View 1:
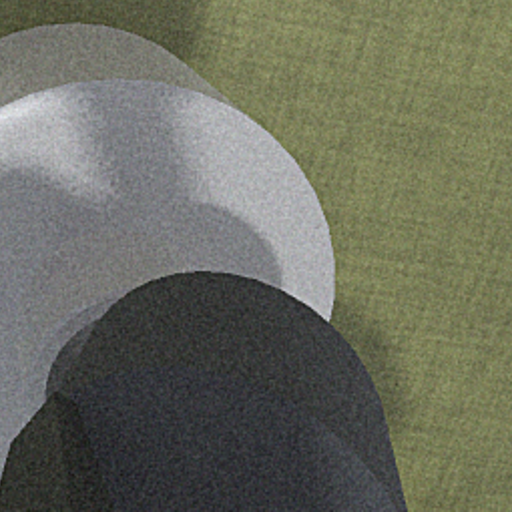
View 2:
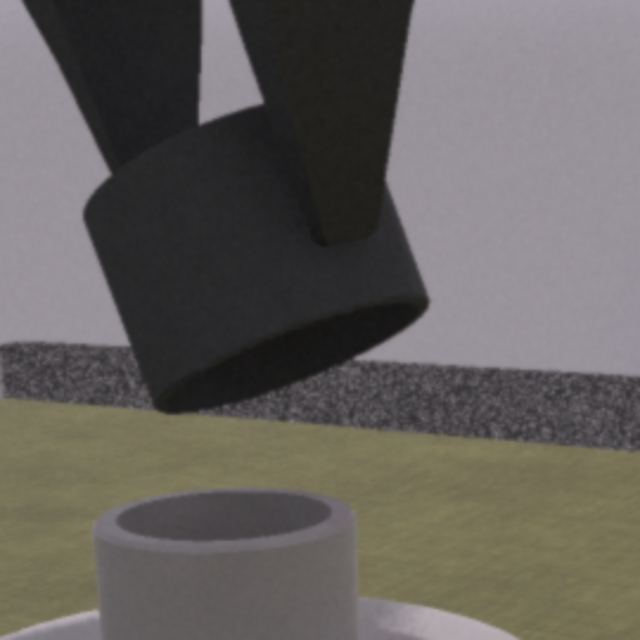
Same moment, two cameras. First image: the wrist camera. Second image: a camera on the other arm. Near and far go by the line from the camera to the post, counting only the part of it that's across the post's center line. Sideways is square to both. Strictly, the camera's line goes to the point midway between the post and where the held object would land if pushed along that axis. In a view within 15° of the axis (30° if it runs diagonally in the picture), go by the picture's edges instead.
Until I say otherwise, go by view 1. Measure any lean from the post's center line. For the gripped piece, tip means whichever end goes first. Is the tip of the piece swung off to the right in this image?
Yes.
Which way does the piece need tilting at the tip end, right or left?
Left
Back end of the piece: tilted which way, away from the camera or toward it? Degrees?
Toward the camera, 17.7°
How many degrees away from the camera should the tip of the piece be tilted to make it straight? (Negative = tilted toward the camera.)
-17.7°
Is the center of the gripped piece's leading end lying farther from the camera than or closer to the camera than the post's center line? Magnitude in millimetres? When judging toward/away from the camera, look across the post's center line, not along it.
6.4 mm closer
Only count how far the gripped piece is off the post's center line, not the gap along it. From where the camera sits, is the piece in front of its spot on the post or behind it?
in front
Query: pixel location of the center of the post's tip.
x=136, y=391
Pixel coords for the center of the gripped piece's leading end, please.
x=221, y=419
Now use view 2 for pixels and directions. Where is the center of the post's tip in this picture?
x=224, y=514
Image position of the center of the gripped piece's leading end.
x=292, y=358
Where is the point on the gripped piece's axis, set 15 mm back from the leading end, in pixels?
x=249, y=242
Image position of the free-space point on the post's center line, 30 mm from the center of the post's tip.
x=210, y=259
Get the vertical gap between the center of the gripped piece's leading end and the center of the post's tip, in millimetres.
17.6
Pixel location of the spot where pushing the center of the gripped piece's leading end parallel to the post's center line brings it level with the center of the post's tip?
x=297, y=500
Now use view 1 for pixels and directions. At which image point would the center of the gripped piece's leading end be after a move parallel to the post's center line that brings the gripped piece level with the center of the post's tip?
x=178, y=331
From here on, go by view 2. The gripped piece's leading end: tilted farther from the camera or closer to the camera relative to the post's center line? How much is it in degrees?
18.6 deg closer
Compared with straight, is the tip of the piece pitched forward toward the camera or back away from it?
The tip is pitched forward toward the camera.
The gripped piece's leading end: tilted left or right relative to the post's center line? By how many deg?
18.0 deg right
